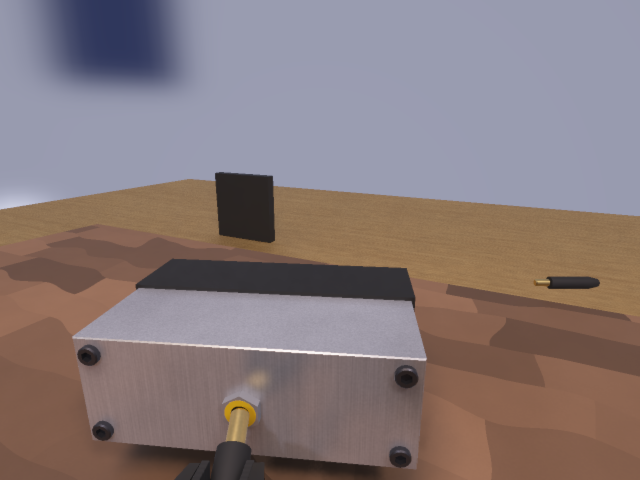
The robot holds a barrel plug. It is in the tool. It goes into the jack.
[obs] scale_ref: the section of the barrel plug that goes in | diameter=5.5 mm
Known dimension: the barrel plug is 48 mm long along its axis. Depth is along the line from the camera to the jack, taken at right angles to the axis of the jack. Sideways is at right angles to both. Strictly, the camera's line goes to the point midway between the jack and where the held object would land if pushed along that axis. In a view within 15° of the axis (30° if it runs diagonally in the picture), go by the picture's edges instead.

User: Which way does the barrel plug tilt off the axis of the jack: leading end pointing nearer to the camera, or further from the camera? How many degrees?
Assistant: 17° nearer
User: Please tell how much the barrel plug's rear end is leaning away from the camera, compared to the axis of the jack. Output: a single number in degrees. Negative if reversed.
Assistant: 17
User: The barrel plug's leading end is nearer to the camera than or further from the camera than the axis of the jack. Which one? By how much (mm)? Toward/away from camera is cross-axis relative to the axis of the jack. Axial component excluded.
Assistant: 3 mm nearer
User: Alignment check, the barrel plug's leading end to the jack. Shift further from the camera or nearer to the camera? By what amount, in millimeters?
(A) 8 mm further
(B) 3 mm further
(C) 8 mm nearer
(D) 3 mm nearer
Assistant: B
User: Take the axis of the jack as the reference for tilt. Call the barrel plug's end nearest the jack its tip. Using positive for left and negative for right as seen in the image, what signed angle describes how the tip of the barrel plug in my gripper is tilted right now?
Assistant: 13°
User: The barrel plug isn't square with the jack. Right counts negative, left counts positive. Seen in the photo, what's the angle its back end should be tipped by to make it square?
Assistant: 13°
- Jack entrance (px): (240, 414)
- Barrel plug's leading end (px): (240, 411)
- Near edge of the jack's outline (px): (243, 407)
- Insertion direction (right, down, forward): [0.11, -0.28, 0.95]
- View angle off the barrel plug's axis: 61°
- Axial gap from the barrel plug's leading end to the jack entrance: 2 mm
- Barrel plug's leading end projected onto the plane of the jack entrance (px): (242, 407)
